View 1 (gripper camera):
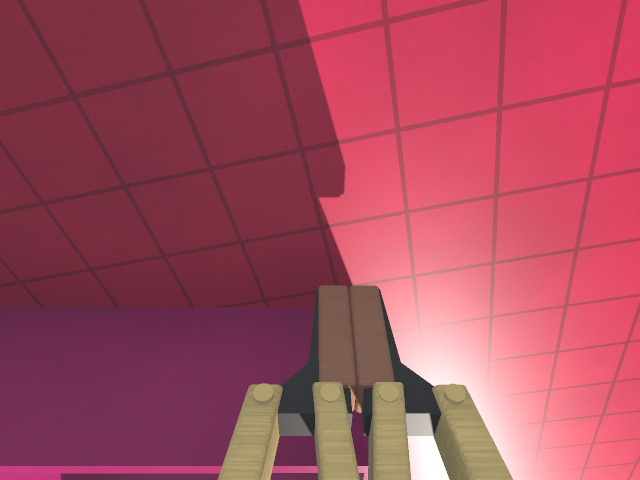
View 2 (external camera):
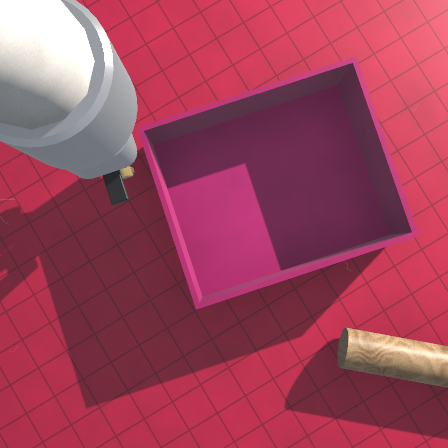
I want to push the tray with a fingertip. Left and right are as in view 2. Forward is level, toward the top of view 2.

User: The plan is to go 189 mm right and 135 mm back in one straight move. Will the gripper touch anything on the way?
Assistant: Yes.
